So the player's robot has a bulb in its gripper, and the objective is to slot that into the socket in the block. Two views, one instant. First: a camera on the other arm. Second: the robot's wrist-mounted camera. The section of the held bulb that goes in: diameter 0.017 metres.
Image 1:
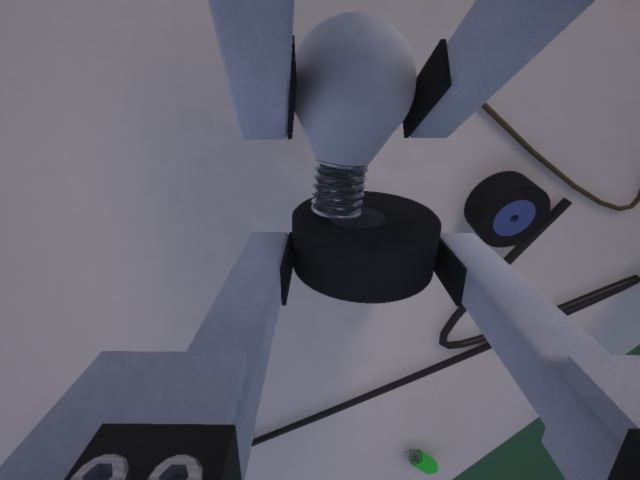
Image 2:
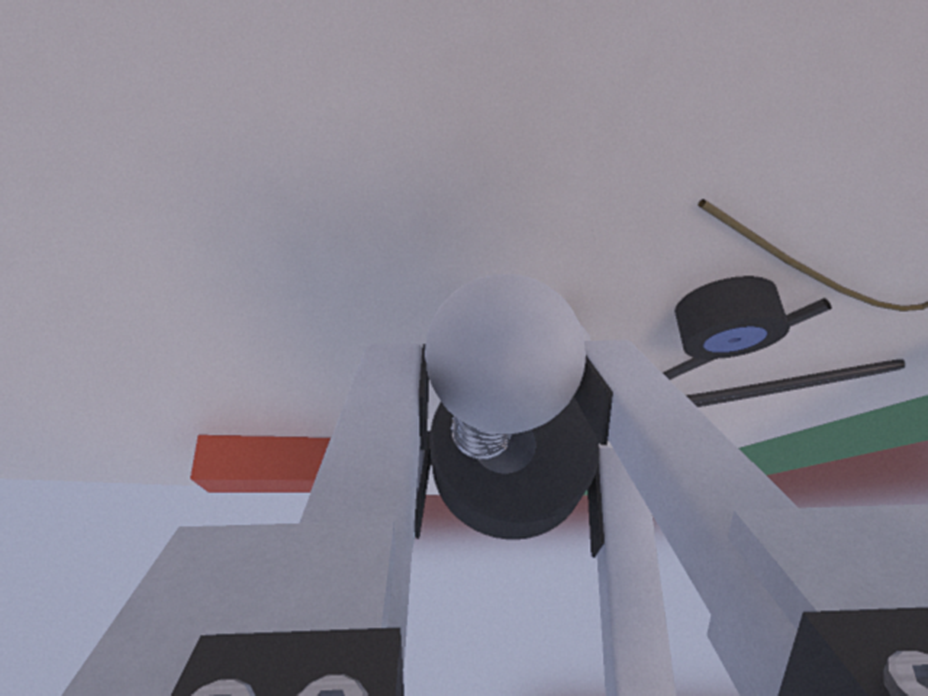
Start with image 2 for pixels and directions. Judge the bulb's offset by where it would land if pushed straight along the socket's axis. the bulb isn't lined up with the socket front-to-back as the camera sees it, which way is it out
back, away from the camera

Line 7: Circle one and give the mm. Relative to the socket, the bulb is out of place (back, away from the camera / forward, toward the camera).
Back, away from the camera, 1.1 mm

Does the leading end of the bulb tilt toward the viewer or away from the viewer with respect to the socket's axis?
toward

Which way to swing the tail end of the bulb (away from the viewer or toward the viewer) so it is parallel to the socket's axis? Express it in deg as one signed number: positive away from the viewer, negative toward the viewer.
-4

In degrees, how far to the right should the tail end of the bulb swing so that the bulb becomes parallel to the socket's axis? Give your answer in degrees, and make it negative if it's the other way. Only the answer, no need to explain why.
-5

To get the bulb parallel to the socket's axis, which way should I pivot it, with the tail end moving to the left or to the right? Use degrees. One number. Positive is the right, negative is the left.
-5
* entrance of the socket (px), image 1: [356, 216]
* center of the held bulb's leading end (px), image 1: [335, 211]
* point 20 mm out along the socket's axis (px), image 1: [360, 155]
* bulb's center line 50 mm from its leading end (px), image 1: [357, 38]
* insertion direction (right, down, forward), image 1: [-0.02, 0.89, 0.45]
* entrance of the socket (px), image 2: [503, 442]
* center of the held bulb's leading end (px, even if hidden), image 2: [480, 433]
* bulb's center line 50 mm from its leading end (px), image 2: [514, 319]
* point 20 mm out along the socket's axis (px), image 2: [510, 409]
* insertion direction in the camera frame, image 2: [-0.02, 0.57, 0.82]
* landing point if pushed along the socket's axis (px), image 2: [480, 434]
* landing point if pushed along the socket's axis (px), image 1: [335, 214]

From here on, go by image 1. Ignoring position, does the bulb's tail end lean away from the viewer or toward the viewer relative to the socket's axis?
away

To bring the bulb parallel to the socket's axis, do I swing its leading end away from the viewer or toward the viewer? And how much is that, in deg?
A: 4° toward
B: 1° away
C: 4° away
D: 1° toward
C
